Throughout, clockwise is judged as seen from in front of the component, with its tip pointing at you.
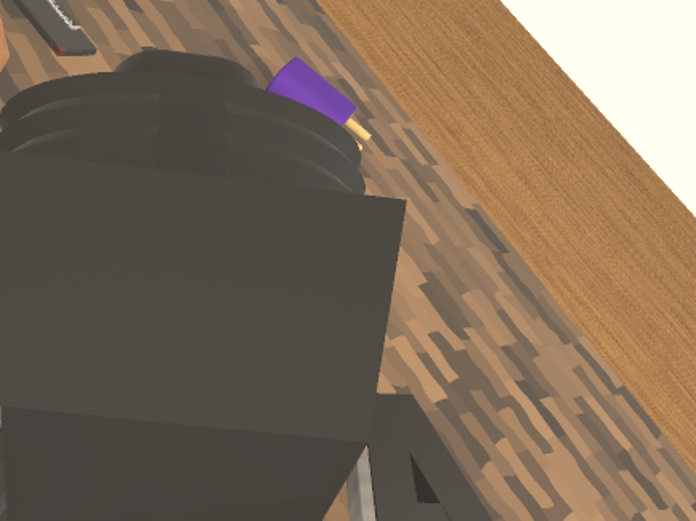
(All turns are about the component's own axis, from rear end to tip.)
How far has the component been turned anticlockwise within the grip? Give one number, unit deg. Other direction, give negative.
6.2

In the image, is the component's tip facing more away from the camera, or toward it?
Away

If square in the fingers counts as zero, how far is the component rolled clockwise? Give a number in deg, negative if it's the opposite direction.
-6.2
